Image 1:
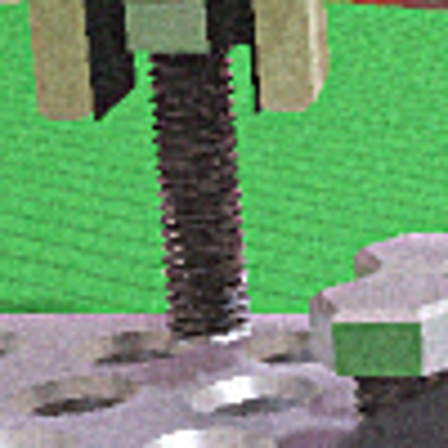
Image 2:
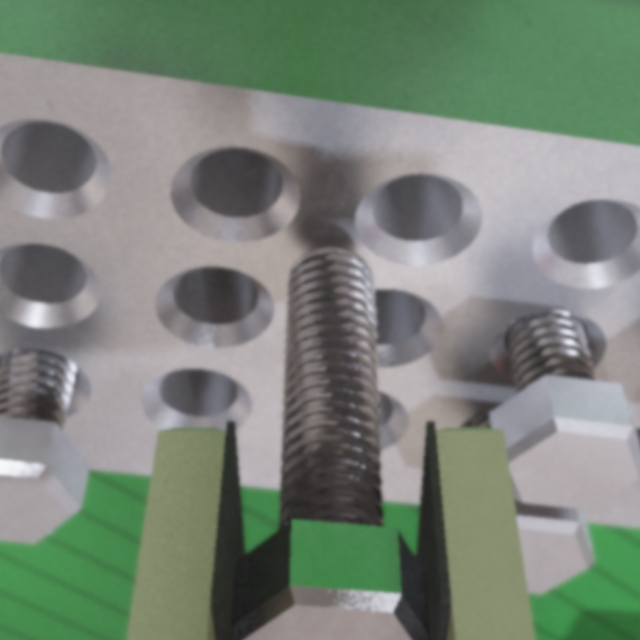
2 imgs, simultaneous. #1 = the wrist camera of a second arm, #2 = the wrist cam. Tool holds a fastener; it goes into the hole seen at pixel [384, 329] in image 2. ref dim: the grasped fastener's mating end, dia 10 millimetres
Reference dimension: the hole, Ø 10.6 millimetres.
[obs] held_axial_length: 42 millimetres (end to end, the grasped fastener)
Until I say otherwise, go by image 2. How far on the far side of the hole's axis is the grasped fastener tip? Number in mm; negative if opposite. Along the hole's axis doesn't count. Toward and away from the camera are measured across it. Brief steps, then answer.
Image 2: tip at [330, 275], hole at [384, 329]
Image 1: tip at [210, 334], hole at [256, 394]
Let g be the gap along the axis, d the offset away from image 2's camera, and s the offset to the right in image 2
s ≈ -6.2 mm
In image 2 it looks -6.2 mm out along the axis: 0.76 g + 0.65 d + 0.02 s = -6.2
In image 1 it looks 7.8 mm out along the axis: 0.95 g - 0.3 d - 0.03 s = 7.8
Solving: g = 3.7 mm, d = -13.7 mm
Answer: -13.7

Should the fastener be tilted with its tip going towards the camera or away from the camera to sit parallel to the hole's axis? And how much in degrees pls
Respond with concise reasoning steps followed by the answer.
If it were straight, the fastener would be seen about 47° from end-on
It's seen about 47° from end-on
Its tail end leans 47 - 47 = 0°
Answer: 0 deg

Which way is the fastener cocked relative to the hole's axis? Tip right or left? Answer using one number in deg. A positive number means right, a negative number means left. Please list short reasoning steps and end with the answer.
Tip at [330, 275]
30 mm back along its center line: [331, 516]
If it were straight, that would be at [331, 516]
The difference has a component of 0.6 px left
At about 10.85 px/mm, that's 0.6 / 10.85 = 0.1 mm
Its tail end leans asin(0.1 / 30) = 0° that way
Answer: 0
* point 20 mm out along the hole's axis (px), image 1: [244, 225]
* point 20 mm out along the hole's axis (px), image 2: [392, 472]
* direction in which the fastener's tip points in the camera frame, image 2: [0.00, -0.57, 0.82]
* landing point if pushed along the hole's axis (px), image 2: [330, 252]
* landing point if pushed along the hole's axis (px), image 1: [212, 363]
